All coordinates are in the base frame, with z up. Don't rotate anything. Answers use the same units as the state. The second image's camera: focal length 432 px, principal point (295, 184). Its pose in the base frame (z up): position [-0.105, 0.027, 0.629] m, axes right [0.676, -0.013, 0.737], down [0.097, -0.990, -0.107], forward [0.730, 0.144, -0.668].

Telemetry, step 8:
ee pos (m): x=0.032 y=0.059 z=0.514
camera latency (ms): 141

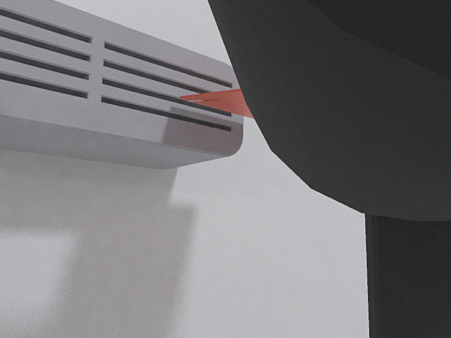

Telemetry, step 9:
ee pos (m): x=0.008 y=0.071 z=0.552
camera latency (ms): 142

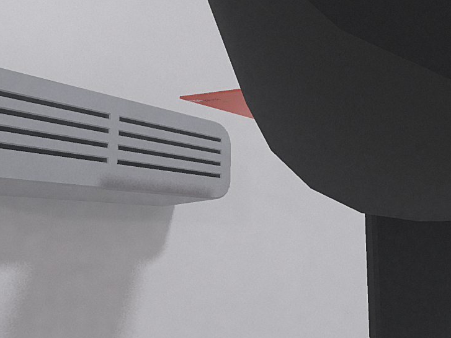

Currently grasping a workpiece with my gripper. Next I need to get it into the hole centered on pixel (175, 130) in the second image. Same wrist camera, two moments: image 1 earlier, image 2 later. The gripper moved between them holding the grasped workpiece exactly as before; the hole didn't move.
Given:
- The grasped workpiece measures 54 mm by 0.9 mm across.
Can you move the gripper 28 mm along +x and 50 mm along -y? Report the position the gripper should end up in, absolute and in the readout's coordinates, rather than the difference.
x=0.036 y=0.021 z=0.552
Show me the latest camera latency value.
142 ms
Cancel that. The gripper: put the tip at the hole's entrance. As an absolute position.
x=0.005 y=0.071 z=0.510
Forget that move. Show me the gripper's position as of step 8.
x=0.032 y=0.059 z=0.514
